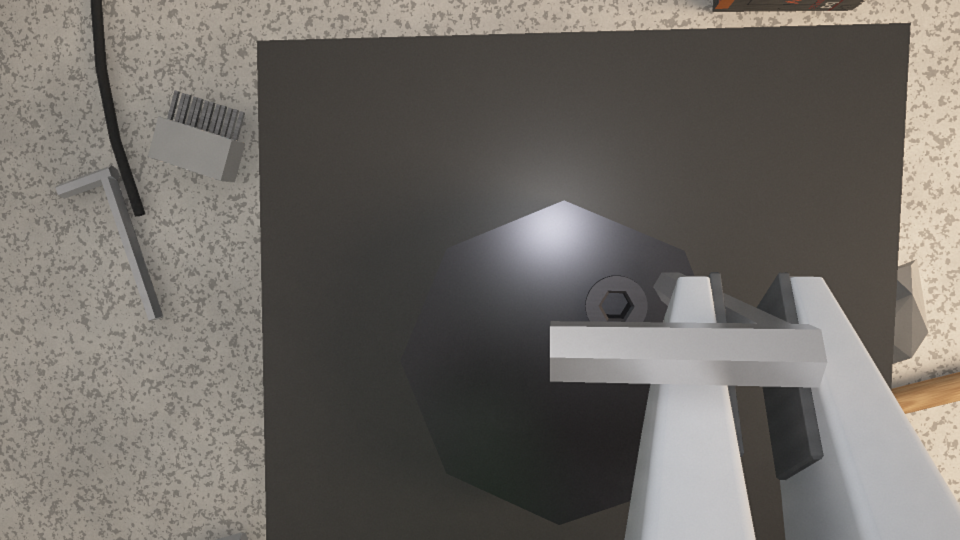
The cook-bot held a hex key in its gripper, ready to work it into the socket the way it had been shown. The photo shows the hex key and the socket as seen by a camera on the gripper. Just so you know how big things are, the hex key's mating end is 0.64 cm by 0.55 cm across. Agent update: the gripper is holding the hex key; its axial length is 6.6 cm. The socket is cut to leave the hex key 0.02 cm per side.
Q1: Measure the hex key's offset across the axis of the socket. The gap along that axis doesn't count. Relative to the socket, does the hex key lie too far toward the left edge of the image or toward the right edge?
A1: It lies too far toward the right edge.
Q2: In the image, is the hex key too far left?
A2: No
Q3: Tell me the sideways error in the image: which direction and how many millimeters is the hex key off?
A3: Right, 8.0 mm
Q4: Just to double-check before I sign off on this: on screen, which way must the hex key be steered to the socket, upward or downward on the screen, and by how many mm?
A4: Downward, 6.6 mm
